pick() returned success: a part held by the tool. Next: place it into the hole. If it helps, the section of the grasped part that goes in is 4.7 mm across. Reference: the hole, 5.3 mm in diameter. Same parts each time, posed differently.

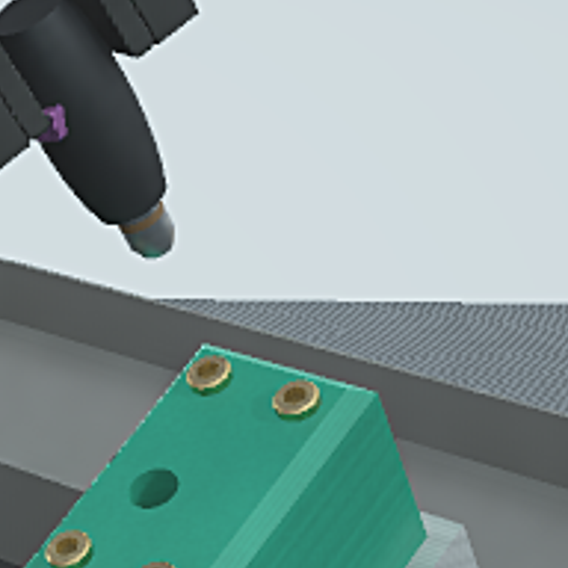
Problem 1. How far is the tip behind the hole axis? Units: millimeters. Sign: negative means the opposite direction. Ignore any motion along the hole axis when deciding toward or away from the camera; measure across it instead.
3
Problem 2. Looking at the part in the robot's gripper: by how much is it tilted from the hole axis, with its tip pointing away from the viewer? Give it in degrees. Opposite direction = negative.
-9
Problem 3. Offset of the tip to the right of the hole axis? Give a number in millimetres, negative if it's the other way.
10
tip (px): [158, 248]

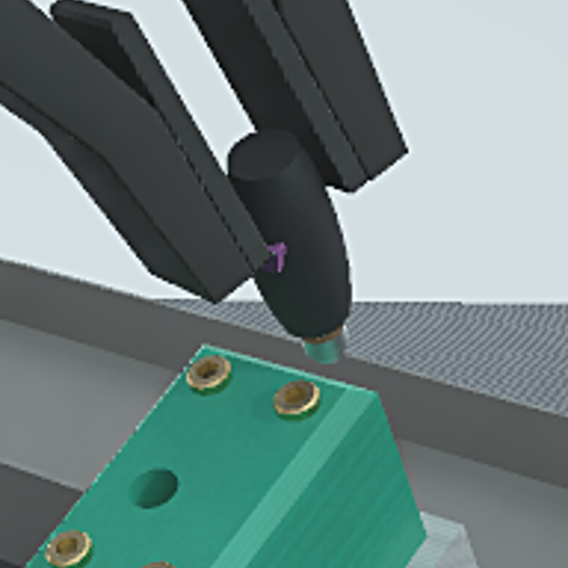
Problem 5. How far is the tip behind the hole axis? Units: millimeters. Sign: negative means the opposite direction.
8
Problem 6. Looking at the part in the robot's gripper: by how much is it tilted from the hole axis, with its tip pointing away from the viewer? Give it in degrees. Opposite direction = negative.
2
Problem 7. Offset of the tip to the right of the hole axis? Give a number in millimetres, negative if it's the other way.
22
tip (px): [329, 352]

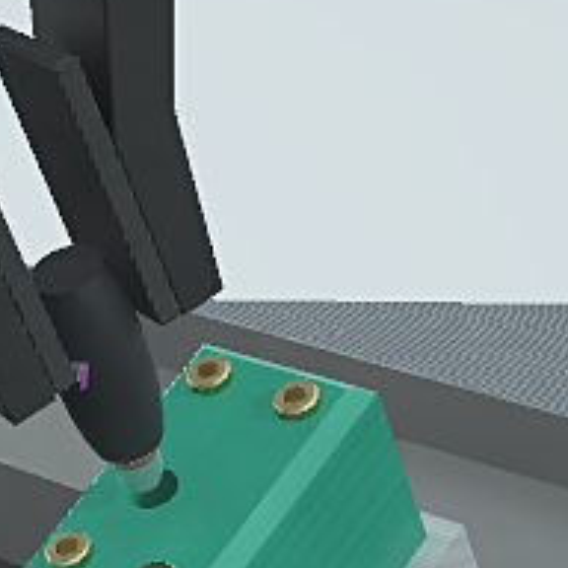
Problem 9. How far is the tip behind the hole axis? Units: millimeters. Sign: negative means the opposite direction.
-1
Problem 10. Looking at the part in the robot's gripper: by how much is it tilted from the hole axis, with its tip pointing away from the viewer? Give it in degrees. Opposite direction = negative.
-3
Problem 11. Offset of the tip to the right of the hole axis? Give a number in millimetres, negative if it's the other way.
0
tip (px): [144, 481]
